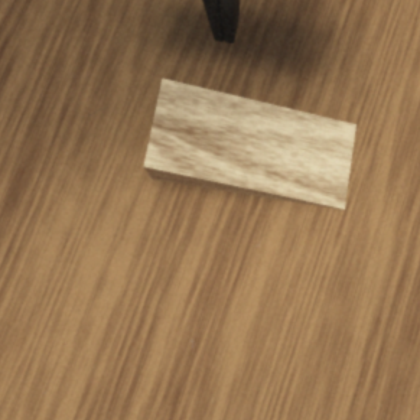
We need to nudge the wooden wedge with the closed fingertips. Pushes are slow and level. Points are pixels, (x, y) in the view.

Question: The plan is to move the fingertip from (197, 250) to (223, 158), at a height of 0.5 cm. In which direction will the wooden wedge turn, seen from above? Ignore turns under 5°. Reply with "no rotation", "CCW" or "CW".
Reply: no rotation
